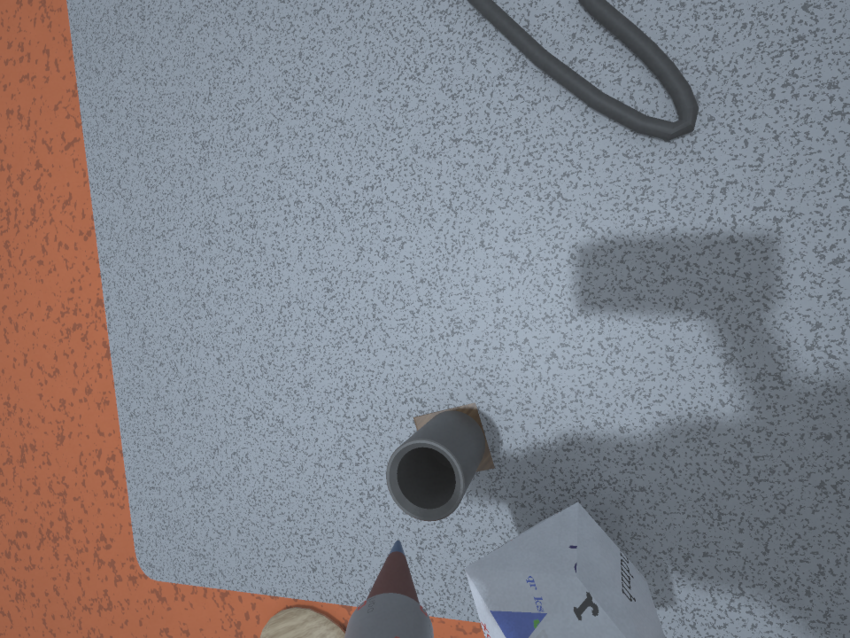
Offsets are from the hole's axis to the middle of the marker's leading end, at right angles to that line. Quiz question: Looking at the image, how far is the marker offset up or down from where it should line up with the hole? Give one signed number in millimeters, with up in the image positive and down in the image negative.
-16 mm
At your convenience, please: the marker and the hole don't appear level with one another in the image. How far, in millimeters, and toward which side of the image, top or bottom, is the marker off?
Toward the bottom, 16 mm
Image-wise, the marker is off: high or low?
Low
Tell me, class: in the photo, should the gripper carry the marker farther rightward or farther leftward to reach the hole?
It should carry it farther rightward.
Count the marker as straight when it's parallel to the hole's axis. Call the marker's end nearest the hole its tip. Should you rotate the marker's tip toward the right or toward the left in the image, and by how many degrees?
Toward the right, 18°
